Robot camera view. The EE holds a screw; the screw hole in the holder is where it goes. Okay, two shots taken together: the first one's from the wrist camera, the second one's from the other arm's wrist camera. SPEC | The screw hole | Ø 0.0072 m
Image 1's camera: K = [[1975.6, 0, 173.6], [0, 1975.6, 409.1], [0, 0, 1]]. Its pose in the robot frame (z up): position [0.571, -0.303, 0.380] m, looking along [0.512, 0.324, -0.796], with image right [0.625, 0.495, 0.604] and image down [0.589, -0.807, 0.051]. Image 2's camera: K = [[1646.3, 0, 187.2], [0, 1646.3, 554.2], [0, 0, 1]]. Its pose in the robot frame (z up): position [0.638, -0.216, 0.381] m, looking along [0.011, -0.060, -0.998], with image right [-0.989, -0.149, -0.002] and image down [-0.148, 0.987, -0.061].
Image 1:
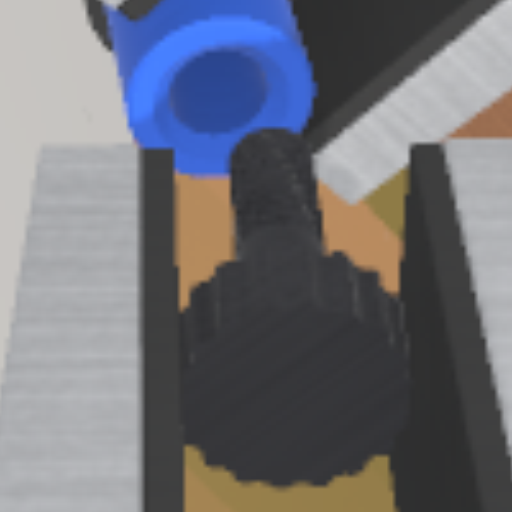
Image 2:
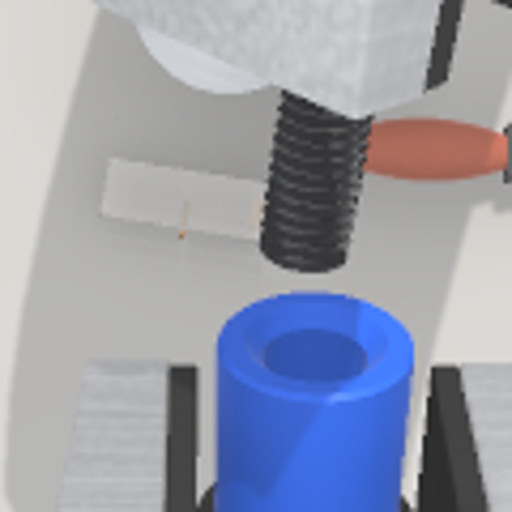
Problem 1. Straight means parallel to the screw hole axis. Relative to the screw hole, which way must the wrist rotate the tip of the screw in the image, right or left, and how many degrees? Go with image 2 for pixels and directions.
Right, 6 degrees

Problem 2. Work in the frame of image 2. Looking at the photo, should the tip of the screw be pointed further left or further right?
It should be pointed further right.

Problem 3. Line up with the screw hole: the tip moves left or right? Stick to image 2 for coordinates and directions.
right

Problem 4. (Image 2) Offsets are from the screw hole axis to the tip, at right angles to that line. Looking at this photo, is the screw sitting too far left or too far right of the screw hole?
It's sitting too far left.

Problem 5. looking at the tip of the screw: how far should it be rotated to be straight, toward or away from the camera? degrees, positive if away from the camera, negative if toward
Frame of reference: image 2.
+4°

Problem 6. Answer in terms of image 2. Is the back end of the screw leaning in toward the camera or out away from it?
away

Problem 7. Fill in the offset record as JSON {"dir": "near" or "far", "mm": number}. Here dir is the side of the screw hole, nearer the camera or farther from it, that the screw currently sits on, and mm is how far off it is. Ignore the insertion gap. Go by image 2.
{"dir": "near", "mm": 2.0}

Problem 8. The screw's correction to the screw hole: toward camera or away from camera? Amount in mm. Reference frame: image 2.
Away from camera, 2.0 mm.
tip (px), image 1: [271, 161]
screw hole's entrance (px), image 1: [221, 103]
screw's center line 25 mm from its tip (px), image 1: [294, 398]
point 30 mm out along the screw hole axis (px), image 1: [294, 383]
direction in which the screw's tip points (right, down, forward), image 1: [-0.02, -0.65, 0.76]
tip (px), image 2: [302, 253]
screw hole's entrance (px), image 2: [315, 340]
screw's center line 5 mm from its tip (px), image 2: [314, 181]
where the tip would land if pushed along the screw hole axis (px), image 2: [297, 355]
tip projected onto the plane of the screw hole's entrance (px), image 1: [252, 96]
